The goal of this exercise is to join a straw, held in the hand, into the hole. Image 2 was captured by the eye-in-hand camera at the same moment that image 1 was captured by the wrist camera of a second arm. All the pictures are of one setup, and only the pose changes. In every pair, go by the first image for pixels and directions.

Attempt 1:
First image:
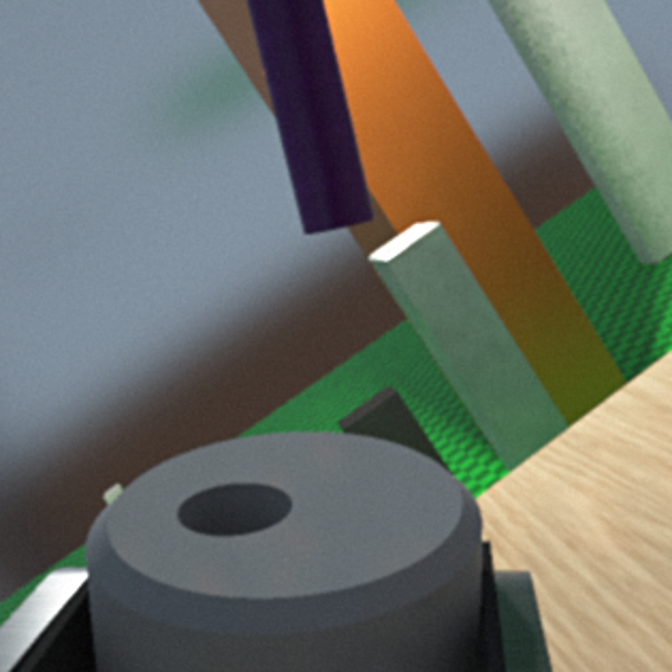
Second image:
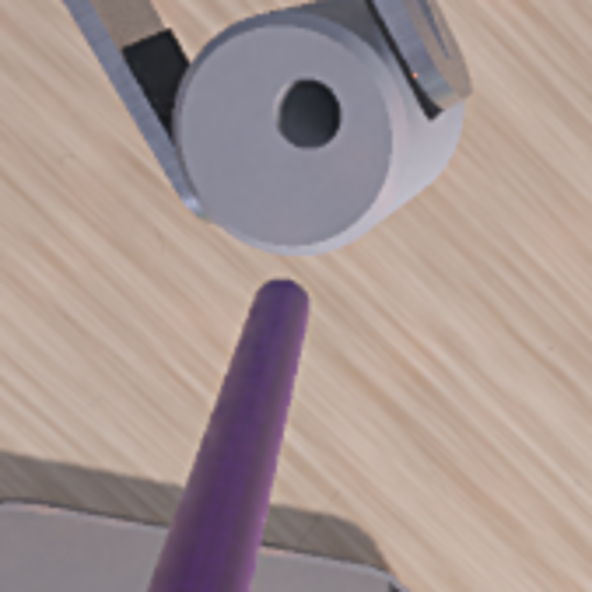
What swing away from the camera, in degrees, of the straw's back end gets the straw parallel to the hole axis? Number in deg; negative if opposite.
-8.6
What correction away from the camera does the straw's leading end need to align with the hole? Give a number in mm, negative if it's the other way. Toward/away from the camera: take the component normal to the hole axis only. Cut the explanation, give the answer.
-25
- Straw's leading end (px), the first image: (339, 226)
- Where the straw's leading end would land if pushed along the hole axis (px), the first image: (343, 418)

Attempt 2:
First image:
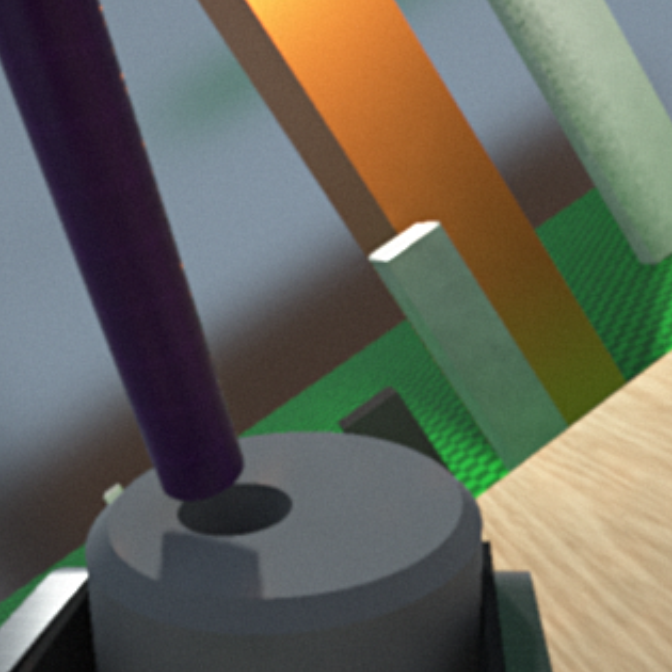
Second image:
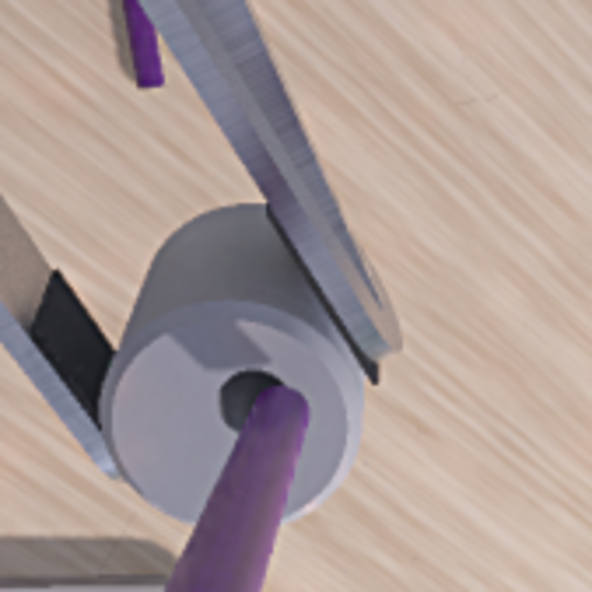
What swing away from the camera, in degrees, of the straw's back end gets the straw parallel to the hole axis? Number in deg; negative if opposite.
12.8
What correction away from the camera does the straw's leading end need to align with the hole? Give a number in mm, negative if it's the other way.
-3
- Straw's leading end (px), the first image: (203, 472)
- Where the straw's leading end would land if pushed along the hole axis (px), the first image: (204, 498)

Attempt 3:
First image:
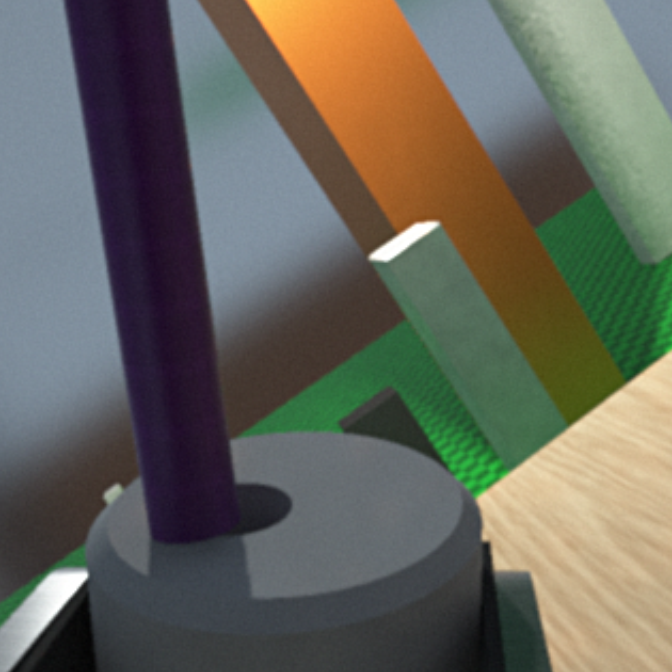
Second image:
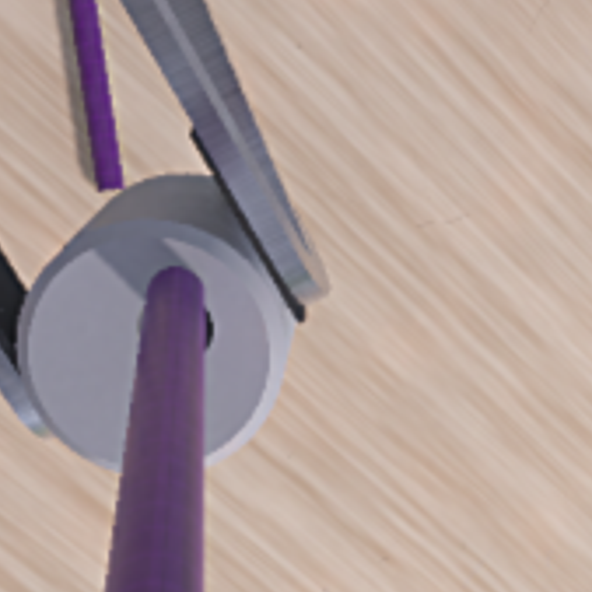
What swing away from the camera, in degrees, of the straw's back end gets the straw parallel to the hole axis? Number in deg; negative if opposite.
-5.2
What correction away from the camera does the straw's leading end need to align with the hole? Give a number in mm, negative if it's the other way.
4
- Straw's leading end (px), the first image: (195, 524)
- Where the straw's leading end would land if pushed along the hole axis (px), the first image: (196, 530)
